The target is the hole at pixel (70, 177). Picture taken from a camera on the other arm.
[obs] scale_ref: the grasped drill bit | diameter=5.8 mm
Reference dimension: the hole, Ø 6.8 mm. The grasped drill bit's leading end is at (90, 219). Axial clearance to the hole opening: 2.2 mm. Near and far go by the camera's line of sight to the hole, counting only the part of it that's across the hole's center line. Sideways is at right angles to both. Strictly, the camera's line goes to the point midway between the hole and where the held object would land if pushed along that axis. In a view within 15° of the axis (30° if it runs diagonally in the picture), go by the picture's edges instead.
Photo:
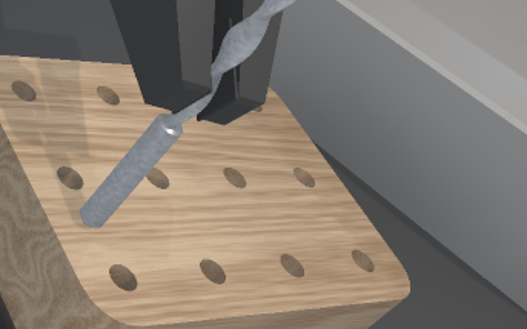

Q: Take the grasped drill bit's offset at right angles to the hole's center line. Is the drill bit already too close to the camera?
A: Yes
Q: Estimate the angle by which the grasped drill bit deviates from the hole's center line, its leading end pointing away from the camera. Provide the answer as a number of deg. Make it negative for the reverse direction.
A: 0
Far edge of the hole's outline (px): (76, 171)
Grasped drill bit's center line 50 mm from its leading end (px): (228, 55)
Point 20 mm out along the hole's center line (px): (117, 118)
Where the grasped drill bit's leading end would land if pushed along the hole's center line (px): (84, 225)
